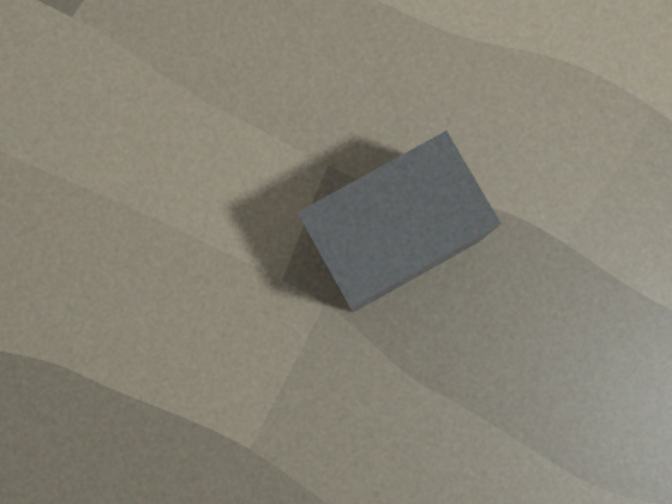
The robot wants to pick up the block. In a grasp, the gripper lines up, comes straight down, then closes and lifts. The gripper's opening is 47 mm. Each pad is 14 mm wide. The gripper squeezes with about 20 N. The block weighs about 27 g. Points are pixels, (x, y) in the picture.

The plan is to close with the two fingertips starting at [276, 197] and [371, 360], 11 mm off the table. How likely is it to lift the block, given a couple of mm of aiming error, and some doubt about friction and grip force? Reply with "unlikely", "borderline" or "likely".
likely
